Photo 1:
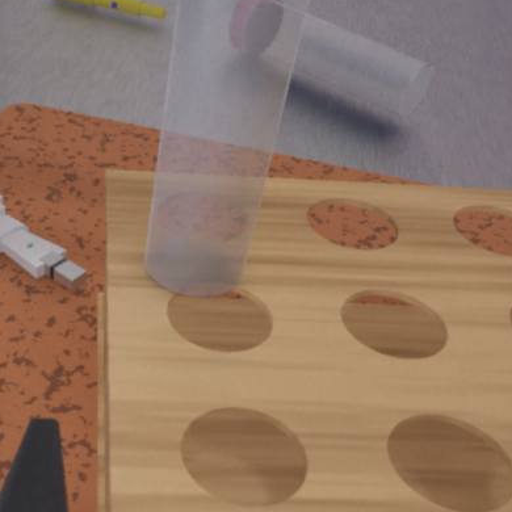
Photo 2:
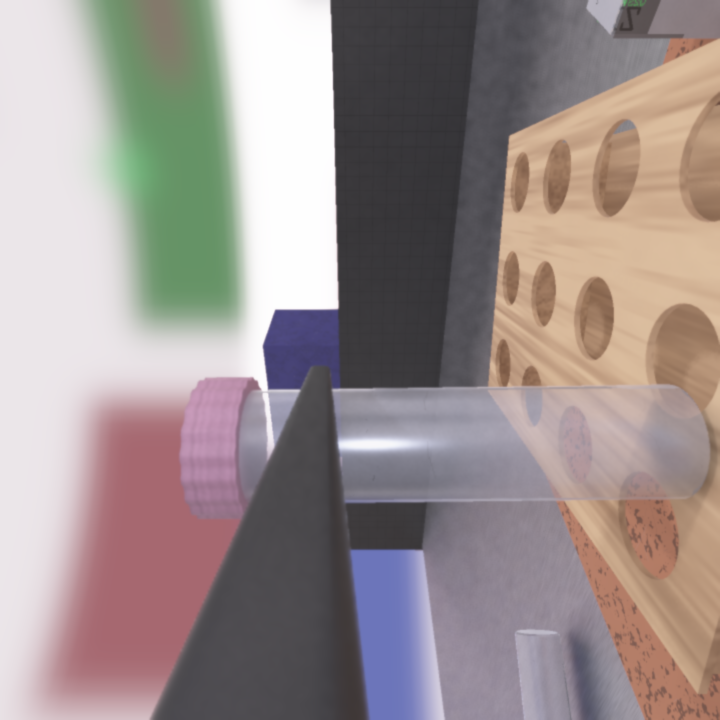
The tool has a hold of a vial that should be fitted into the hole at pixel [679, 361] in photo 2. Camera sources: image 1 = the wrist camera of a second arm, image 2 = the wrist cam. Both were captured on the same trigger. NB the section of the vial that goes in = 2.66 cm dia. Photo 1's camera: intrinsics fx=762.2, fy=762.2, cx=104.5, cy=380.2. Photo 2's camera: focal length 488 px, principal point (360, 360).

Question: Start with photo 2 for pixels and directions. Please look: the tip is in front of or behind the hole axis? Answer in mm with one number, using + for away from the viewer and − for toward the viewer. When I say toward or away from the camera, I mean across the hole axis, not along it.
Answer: +2
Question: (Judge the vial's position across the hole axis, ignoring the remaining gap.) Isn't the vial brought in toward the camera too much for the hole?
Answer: No
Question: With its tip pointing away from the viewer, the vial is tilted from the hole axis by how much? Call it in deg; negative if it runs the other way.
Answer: -1.1
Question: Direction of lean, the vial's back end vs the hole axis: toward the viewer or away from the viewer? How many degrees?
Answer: away, 1.1 deg
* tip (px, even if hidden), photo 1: (192, 268)
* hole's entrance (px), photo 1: (219, 315)
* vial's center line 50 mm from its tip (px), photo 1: (226, 86)
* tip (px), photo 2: (674, 440)
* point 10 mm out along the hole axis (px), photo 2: (636, 361)
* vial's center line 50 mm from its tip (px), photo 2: (462, 443)
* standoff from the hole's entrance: 1 mm
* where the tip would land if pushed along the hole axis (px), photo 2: (678, 440)
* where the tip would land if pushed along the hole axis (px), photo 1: (192, 271)
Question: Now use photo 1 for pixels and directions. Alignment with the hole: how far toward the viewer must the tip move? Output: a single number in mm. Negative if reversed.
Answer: +16
